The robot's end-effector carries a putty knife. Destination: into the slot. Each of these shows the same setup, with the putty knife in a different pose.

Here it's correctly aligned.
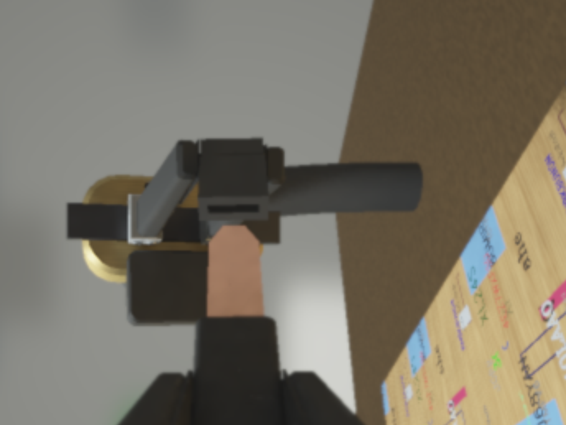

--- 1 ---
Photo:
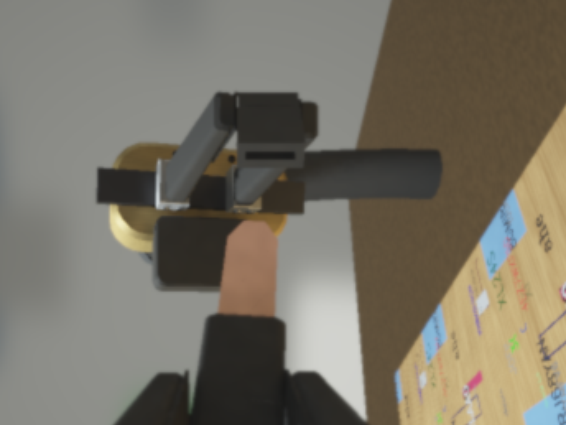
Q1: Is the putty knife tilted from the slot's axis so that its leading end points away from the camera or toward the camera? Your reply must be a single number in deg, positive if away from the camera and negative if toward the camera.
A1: -1

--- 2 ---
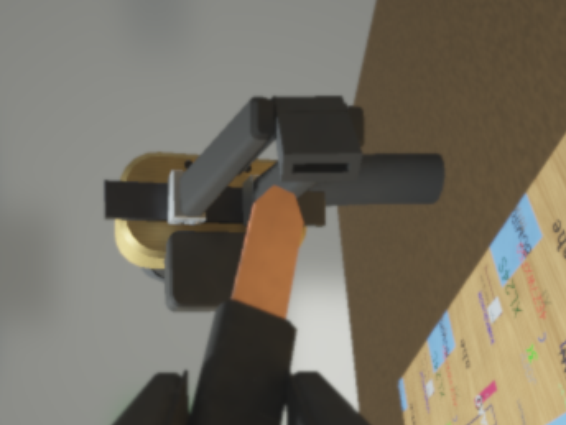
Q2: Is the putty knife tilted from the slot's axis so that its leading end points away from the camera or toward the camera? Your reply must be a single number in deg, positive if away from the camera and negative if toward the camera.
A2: -12

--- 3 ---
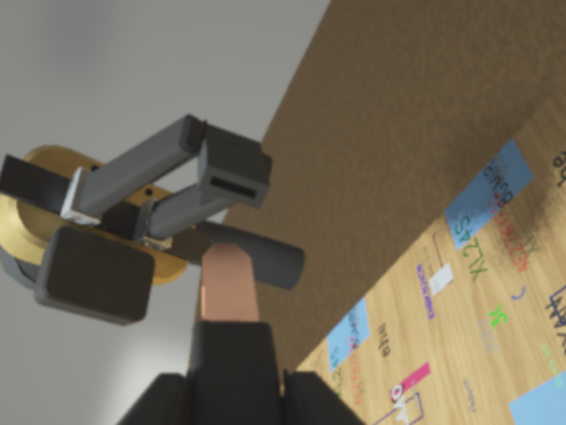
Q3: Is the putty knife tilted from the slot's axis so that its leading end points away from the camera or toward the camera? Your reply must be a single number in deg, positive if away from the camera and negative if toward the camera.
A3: 0

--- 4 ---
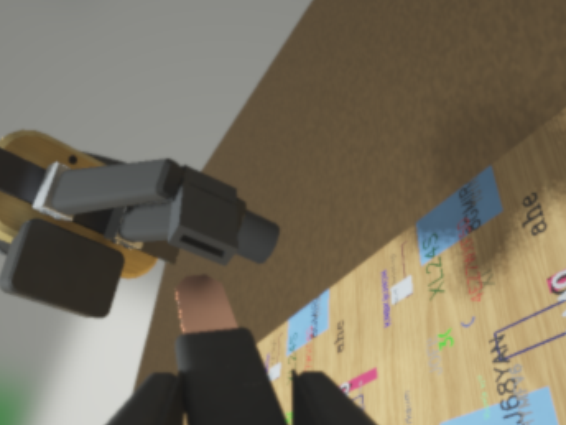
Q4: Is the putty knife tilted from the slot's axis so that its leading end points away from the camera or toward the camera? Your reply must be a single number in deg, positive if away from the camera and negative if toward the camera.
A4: +18

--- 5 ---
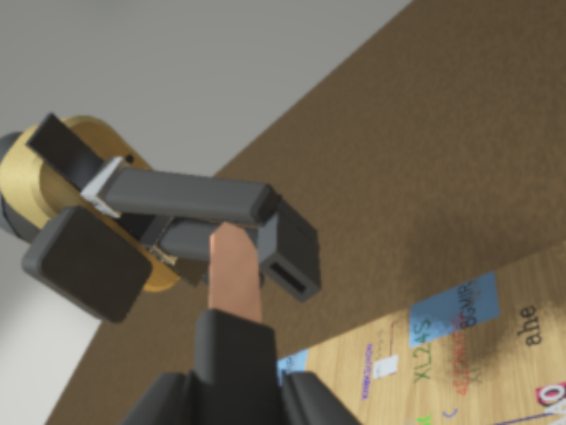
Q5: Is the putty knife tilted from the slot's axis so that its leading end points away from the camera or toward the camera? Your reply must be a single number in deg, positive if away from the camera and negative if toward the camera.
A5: -5

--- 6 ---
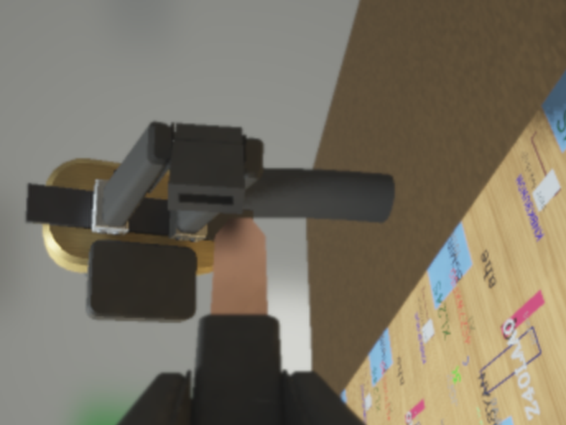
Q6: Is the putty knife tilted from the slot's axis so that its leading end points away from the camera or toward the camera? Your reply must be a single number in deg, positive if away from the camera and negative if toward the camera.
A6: -3
